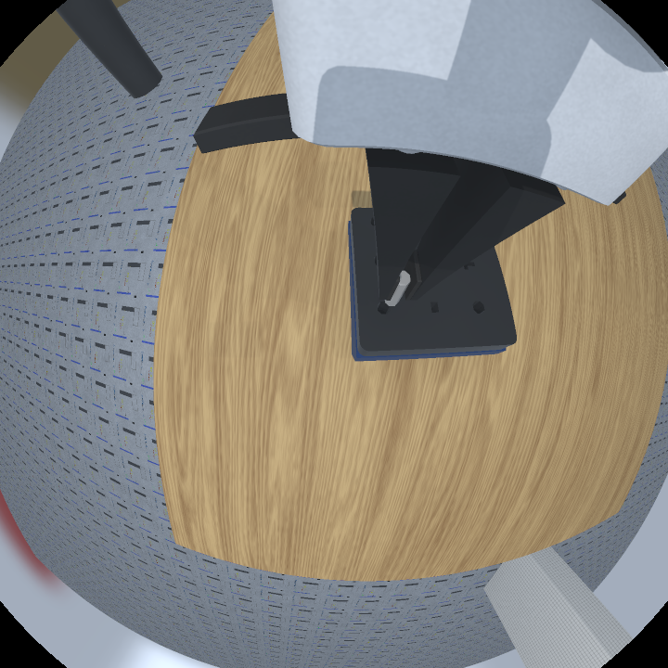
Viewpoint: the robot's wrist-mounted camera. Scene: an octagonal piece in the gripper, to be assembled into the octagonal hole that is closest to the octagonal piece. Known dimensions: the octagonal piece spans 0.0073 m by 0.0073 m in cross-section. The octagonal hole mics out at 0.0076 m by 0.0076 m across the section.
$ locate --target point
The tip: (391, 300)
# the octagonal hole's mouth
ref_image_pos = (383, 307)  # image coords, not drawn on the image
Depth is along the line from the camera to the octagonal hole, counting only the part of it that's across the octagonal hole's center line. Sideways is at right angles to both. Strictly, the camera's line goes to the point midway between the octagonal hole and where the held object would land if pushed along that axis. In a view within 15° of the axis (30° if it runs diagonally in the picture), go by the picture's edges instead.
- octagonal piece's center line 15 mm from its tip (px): (397, 288)
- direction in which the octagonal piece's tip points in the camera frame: [0.02, 0.24, 0.97]
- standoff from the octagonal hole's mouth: 7.1 mm
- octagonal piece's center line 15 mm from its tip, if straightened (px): (397, 288)
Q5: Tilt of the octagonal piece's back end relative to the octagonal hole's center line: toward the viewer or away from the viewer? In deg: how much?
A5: 1 degree toward
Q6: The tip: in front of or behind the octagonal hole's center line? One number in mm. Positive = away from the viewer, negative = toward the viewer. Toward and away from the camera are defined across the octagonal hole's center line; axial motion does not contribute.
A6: +2.9
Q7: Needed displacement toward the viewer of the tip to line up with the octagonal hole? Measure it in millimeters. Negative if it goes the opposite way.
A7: +2.9
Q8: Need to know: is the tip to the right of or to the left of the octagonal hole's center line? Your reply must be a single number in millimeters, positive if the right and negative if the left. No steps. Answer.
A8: +1.8
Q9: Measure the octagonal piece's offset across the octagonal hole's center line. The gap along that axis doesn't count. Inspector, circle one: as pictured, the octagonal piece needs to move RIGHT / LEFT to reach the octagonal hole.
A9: Left
